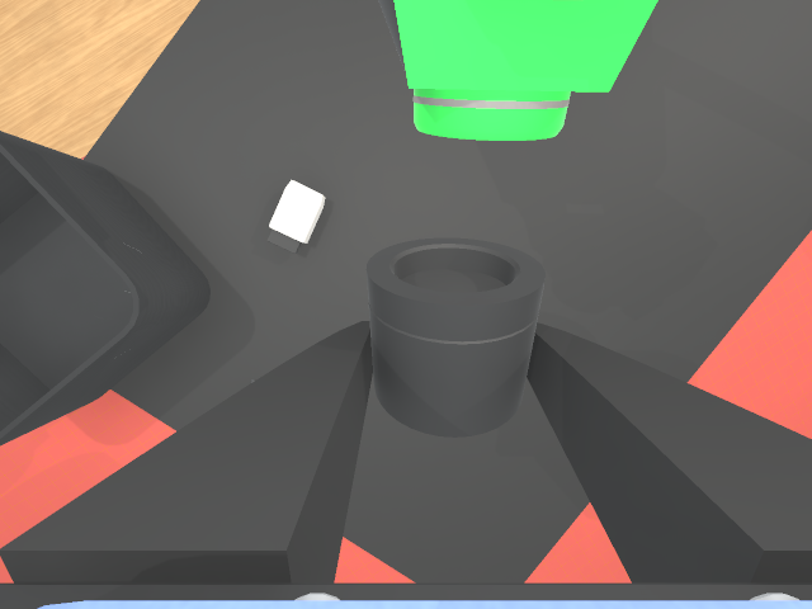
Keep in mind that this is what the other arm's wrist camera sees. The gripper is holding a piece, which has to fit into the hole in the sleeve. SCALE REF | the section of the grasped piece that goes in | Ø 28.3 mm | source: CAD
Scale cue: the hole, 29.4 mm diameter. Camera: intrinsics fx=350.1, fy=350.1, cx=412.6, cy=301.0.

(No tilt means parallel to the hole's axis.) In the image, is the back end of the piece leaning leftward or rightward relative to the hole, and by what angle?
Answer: Rightward, 2°
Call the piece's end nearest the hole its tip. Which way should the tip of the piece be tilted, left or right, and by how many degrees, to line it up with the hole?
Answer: Right, 2 degrees
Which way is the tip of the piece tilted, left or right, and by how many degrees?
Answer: Left, 2 degrees
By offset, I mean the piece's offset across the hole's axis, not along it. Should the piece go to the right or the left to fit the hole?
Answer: It should go to the left.
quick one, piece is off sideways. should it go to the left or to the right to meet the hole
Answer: to the left
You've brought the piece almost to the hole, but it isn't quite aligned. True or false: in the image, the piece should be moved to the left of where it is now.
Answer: True
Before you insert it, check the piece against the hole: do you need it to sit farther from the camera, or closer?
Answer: Farther
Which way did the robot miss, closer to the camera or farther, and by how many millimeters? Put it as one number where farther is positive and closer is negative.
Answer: -2.0 mm
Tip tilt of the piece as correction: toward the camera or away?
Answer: As correction, the tip should be tilted 5° toward the camera.
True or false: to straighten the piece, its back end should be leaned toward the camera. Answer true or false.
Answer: false
